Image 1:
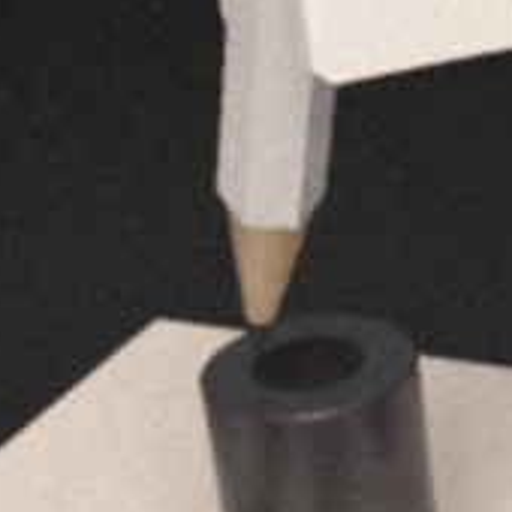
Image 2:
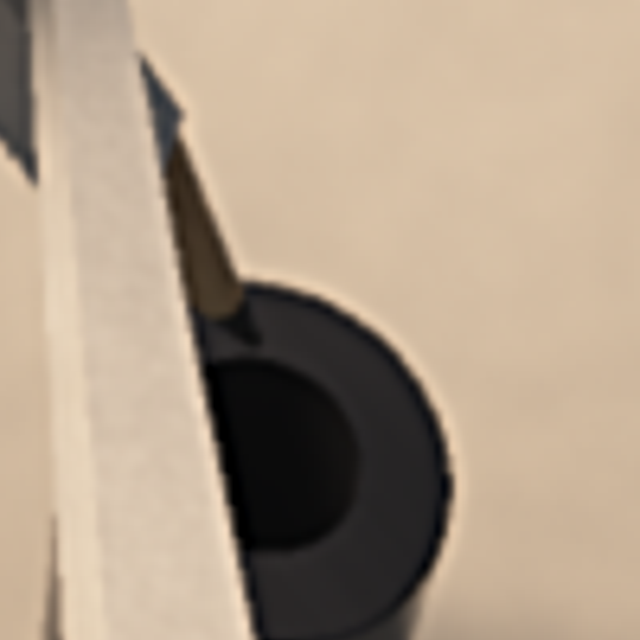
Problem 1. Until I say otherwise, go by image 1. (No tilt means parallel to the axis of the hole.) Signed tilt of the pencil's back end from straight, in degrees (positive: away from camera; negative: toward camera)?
-25°
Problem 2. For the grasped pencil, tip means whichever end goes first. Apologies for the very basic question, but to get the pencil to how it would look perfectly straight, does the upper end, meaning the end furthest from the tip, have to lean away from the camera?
Yes
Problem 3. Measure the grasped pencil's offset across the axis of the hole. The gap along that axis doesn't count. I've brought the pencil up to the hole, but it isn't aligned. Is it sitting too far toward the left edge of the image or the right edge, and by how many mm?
The left edge, 5.0 mm
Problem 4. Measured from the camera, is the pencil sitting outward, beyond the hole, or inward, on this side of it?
Inward
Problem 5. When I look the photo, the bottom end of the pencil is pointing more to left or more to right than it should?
left
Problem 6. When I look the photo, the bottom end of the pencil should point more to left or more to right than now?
right
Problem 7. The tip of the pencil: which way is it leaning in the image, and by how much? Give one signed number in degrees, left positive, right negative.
9°
